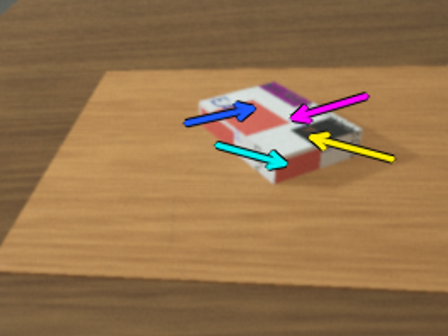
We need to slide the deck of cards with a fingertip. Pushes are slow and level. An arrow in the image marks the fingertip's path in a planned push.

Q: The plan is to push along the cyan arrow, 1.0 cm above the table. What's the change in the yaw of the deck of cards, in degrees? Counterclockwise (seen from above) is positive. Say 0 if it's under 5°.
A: 17
